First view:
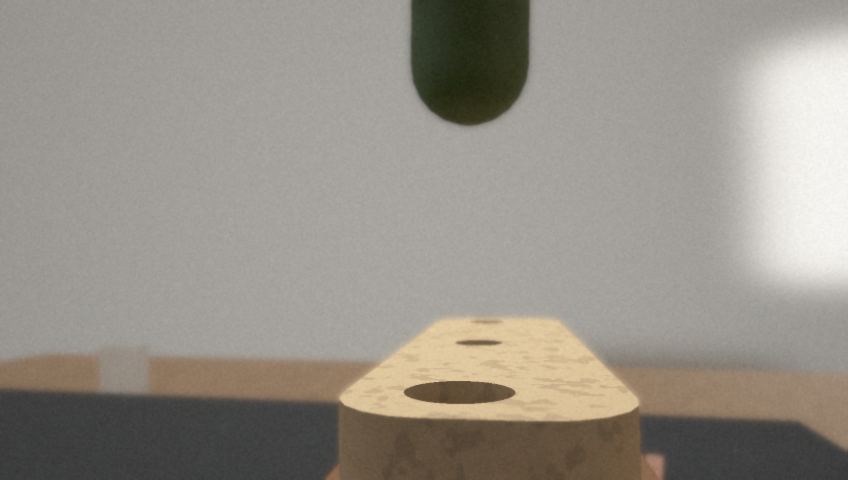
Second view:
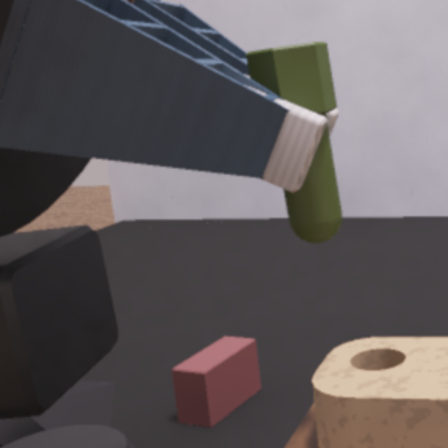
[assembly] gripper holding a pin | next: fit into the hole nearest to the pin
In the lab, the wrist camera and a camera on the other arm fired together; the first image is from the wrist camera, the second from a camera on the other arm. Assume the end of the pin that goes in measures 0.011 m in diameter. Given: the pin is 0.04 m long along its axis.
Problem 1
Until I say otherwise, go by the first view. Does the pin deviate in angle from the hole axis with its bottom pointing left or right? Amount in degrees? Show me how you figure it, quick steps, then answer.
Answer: Bottom at (469, 124)
10 mm back along its center line: (469, 15)
If it were straight, that would be at (467, 18)
The difference has a component of 2.2 px right
At about 10.84 px/mm, that's 2.2 / 10.84 = 0.2 mm
Its back end leans asin(0.2 / 10) = 1° that way, so its bottom points left
So: Left, 1 degree
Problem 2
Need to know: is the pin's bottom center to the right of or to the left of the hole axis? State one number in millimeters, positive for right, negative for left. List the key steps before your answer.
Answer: Bottom at (469, 124), hole at (459, 391)
Gap along the axis ≈ 26.4 mm
Pushed straight in, it lands at (473, 414)
Its miss has a component of 13.3 px right
Scale that way ≈ 10.18 px/mm
Offset = 13.3 / 10.18 = 1.3 mm
So: 1.3
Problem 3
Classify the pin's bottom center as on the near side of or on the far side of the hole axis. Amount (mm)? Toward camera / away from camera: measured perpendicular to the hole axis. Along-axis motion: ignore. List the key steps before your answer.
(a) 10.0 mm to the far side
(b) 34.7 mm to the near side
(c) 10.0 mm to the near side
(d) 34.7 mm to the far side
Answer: The first view: bottom at (469, 124), hole at (459, 391)
The second view: bottom at (319, 241), hole at (378, 359)
Let g be the gap along the axis, d the offset away from the first view's camera, and s the offset to the right in the first view
s ≈ 1.3 mm
In the first view it looks 23.9 mm out along the axis: 0.98 g + 0.2 d = 23.9
In the second view it looks -10.0 mm across the axis (right is positive): 0.98 d - 0.18 s = -10.0
Solving: g = 26.4 mm, d = -10.0 mm
So: c
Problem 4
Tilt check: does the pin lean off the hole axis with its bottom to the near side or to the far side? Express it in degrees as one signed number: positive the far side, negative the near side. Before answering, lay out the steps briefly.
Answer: If it were straight, the pin would be seen about 104° from end-on
It's seen about 100° from end-on
Its back end leans 104 - 100 = 4° to the near side, so its bottom points to the far side
So: 4
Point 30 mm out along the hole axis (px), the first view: (455, 114)
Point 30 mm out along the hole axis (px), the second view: (367, 221)
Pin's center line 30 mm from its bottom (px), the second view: (295, 96)
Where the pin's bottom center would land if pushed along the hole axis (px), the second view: (331, 362)
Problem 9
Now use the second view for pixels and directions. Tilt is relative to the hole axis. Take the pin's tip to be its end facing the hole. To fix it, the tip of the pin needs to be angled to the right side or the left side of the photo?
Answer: It needs to be angled to the left side.
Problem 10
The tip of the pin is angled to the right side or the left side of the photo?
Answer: It is angled to the right side.
